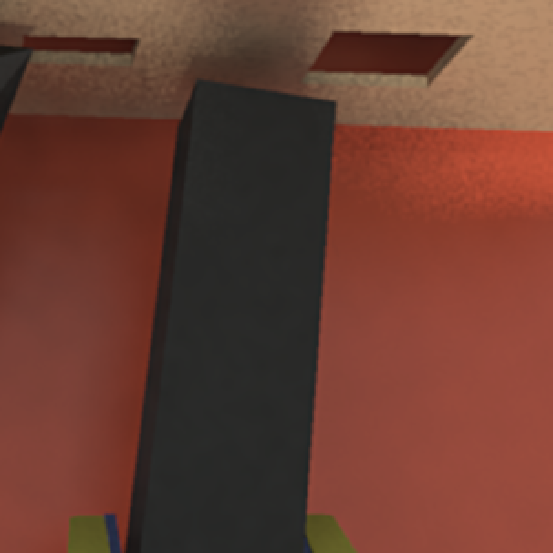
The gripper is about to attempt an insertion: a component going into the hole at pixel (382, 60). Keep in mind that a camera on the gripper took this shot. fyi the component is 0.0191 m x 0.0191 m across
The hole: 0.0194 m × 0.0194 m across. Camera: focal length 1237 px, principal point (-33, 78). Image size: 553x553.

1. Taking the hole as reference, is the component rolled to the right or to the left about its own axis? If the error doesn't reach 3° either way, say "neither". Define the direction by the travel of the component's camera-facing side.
neither

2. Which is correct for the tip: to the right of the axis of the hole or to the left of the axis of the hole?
Left

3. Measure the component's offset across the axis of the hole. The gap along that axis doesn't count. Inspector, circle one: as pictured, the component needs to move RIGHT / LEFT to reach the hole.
Right

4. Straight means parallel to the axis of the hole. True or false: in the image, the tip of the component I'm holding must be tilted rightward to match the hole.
False

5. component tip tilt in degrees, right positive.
8

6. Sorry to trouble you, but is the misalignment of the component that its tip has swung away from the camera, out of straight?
Yes

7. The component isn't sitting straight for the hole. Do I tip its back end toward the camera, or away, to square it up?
Away

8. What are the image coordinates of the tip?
(252, 115)

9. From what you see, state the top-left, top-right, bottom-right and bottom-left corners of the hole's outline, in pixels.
(333, 30), (474, 34), (427, 87), (300, 83)

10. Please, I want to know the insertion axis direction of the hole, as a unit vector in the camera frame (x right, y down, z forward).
[0.04, -0.92, 0.38]

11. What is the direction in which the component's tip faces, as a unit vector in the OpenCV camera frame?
[0.18, -0.91, 0.38]

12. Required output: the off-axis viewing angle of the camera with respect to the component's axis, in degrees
67°

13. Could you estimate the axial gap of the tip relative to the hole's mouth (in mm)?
8.8 mm

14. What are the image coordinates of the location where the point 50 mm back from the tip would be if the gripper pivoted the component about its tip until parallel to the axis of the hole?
(271, 476)

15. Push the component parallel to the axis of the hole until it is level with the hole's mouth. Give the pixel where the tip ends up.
(249, 59)

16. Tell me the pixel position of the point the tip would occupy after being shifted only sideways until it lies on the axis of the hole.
(388, 116)
